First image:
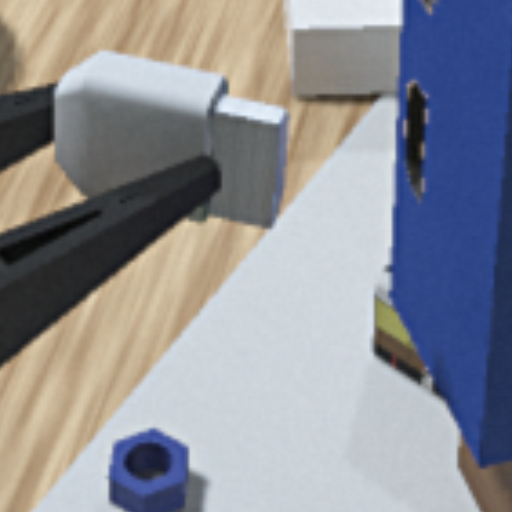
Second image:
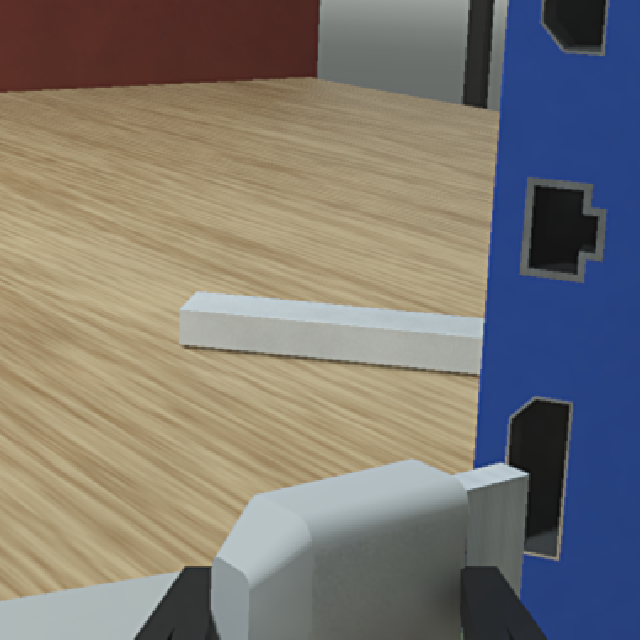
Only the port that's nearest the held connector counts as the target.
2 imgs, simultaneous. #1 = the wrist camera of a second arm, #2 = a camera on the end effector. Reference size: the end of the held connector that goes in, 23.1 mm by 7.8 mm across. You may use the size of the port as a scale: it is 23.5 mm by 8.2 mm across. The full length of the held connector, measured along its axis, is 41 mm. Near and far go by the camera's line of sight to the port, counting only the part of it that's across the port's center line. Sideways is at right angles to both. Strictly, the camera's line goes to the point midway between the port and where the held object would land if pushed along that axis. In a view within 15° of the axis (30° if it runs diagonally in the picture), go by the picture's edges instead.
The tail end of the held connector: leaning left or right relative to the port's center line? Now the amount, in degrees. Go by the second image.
32.5 deg left
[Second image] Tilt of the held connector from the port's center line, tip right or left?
right
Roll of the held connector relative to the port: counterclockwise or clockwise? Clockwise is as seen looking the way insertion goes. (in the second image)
counterclockwise
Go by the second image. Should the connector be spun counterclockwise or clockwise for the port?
Clockwise
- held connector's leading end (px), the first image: (281, 165)
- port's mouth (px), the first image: (415, 137)
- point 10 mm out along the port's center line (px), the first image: (362, 148)
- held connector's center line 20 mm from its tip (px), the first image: (172, 141)
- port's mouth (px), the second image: (535, 476)
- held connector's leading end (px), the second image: (501, 553)
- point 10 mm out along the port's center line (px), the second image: (522, 505)
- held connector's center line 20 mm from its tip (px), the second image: (379, 590)
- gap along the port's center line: 25.0 mm
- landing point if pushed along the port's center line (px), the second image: (535, 476)
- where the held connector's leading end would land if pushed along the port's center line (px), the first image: (415, 137)
